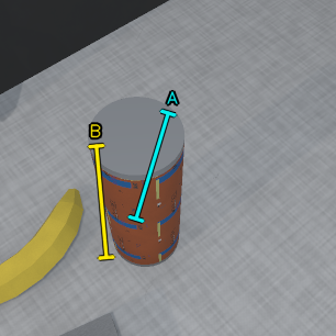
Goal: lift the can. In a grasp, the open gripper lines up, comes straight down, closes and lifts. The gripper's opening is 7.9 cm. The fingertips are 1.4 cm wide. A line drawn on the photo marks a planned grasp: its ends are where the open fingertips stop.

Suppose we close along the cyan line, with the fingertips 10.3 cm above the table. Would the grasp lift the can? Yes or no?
Yes
